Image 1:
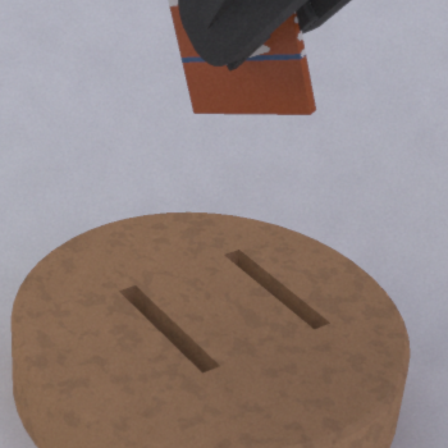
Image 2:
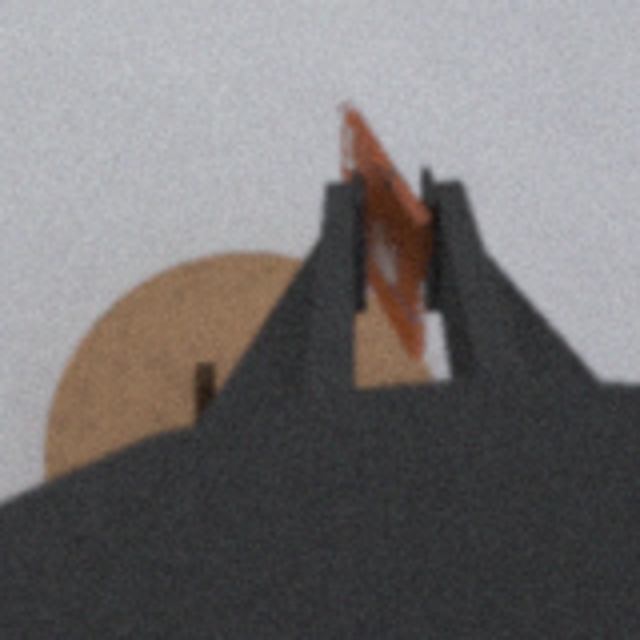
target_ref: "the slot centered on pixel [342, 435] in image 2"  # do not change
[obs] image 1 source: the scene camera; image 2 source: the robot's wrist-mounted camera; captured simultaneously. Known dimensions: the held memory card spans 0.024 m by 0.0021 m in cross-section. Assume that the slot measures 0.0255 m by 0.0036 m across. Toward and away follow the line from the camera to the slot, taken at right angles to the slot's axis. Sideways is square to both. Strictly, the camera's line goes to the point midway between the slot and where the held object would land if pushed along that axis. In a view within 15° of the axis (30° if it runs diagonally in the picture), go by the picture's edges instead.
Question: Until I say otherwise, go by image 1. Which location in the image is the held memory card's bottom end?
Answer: (252, 112)
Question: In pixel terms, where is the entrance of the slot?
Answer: (274, 287)
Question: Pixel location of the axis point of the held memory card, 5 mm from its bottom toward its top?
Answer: (247, 86)
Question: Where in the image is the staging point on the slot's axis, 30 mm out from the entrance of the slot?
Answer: (292, 141)
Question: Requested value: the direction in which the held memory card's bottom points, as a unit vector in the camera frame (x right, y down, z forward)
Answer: [0.26, 0.90, 0.34]
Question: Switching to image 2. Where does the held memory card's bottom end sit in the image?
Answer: (382, 298)
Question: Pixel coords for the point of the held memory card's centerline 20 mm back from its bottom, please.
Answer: (383, 216)
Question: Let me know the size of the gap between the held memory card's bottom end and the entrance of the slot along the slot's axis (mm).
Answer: 28
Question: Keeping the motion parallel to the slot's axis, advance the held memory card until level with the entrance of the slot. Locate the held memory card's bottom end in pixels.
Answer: (357, 351)
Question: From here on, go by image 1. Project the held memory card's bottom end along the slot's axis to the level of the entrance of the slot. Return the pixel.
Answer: (239, 242)
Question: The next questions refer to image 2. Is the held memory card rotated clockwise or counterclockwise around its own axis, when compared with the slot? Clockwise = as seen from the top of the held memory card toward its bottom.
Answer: Counterclockwise
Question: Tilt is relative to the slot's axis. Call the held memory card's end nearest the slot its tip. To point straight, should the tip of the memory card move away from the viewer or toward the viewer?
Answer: away
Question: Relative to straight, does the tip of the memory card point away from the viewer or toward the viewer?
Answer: toward
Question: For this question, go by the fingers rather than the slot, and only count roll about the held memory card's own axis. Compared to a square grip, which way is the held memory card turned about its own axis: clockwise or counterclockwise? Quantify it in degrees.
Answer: 24.7 degrees counterclockwise
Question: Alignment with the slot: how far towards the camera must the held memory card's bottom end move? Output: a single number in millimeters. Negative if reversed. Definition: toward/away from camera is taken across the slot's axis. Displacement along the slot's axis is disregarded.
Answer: 14
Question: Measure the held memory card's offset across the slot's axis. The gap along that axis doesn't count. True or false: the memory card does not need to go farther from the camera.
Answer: True
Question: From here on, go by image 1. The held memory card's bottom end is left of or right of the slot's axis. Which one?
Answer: Left
